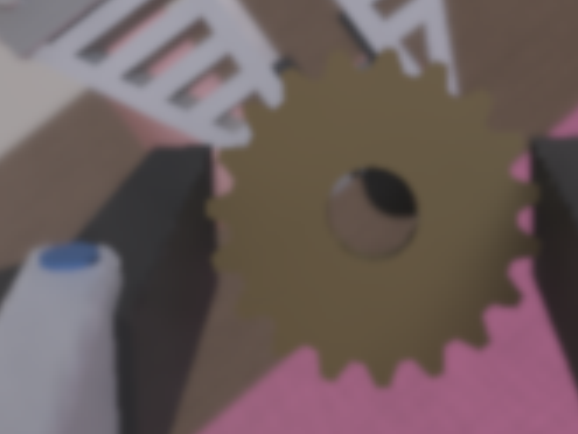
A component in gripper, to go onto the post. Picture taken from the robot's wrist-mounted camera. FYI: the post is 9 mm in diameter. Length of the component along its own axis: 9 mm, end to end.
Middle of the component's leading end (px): (372, 208)
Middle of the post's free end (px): (401, 179)
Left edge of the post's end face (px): (361, 179)
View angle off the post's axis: 10.0 deg
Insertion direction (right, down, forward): [0.06, 0.02, 1.00]
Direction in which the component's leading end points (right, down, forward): [0.07, 0.15, 0.99]
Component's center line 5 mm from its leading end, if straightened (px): (373, 218)
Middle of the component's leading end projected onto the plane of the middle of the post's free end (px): (372, 199)
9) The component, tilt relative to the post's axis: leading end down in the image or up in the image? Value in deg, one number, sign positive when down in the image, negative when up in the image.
7.9
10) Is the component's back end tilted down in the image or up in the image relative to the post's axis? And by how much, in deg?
7.9 deg up
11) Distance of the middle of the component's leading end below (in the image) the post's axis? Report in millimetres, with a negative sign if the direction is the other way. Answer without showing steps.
2
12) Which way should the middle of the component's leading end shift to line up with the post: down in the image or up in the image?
Up
